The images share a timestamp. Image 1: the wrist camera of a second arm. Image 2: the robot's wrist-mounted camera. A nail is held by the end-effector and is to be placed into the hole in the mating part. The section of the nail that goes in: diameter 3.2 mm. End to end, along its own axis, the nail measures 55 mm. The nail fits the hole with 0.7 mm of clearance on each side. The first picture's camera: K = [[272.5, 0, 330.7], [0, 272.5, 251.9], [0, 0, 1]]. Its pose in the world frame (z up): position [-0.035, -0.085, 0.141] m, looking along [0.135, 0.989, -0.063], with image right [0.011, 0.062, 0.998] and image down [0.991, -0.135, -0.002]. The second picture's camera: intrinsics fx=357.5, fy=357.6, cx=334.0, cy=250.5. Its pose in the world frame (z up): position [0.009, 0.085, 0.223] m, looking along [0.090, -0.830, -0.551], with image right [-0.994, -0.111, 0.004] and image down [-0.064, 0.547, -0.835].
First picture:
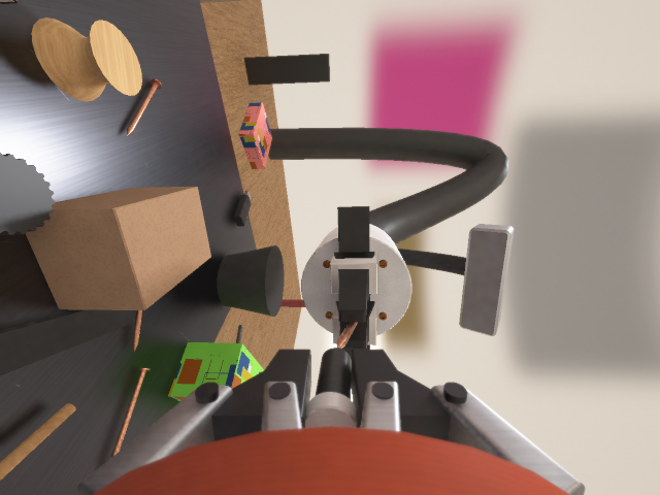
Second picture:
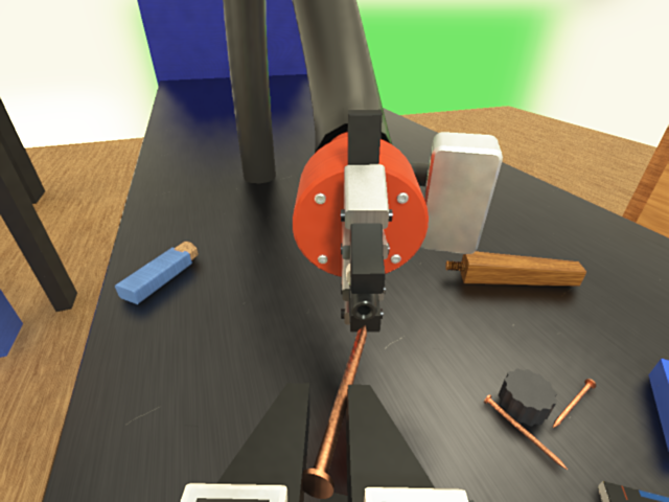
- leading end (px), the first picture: (338, 347)
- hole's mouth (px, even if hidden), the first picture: (336, 360)
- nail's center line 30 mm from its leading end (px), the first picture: (352, 324)
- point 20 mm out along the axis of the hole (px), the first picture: (339, 327)
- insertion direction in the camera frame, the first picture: [-0.07, 0.23, -0.97]
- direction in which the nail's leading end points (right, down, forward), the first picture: [-0.23, -0.01, -0.97]
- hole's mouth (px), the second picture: (364, 311)
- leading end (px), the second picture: (364, 325)
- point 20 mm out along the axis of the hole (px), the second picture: (368, 357)
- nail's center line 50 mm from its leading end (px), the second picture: (322, 463)
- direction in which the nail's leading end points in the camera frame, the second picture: [0.25, -0.38, 0.89]
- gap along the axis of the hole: 7 mm
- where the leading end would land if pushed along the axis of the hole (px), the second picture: (363, 311)
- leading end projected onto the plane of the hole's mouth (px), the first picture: (337, 360)
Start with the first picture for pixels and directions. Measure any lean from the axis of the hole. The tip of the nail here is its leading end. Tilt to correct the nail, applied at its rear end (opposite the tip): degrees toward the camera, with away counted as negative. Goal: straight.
13.2°
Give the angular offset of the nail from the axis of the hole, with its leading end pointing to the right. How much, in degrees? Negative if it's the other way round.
-10.2
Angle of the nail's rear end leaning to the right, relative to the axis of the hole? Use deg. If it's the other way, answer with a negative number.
+10.2
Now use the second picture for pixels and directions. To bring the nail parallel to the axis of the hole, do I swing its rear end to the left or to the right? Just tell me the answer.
right
